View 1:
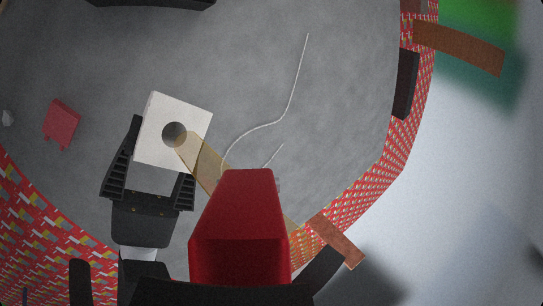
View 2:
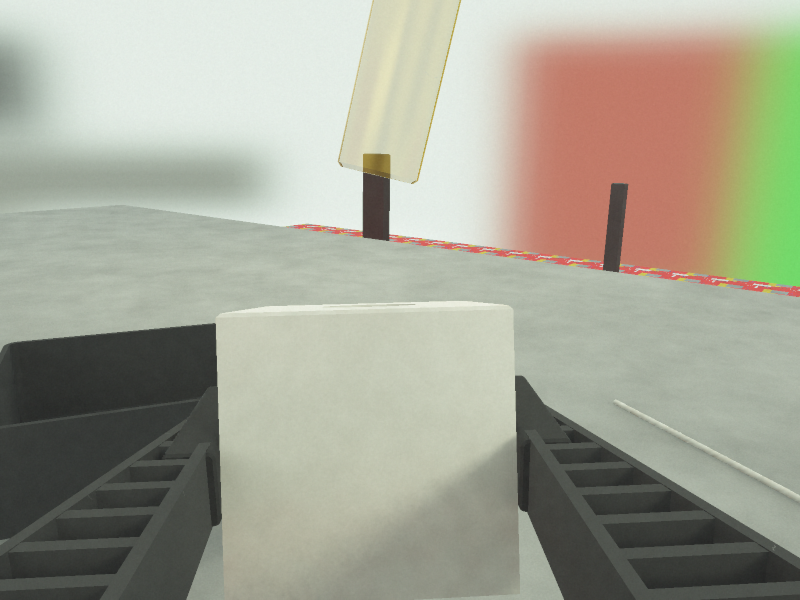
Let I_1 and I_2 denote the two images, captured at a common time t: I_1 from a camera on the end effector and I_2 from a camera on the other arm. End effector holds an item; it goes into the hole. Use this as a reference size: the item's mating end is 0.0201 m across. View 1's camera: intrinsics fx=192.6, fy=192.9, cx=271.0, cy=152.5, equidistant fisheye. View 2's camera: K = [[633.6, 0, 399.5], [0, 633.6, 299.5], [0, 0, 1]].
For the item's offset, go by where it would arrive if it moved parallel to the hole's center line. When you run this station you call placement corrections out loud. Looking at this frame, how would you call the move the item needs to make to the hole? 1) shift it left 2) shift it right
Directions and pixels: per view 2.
1
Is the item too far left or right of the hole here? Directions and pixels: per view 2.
right
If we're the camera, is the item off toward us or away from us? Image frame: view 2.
away from us
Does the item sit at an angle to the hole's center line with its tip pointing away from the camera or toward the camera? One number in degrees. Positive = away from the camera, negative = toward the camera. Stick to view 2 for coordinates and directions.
10
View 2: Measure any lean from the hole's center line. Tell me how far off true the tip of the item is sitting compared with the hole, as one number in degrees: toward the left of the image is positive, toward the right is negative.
15°
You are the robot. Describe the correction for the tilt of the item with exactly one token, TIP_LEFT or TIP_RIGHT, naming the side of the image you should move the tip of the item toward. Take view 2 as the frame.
TIP_RIGHT
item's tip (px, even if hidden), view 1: (186, 142)
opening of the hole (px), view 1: (174, 134)
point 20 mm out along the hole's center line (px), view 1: (178, 140)
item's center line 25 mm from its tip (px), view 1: (202, 161)
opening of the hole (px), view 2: (369, 305)
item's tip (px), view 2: (377, 175)
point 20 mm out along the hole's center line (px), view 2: (367, 222)
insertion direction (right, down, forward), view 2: [0.03, 1.00, 0.02]
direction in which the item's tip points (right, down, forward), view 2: [-0.23, 0.96, 0.17]
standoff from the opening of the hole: 32 mm
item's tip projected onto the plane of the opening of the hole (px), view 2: (380, 305)
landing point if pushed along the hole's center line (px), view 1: (177, 134)
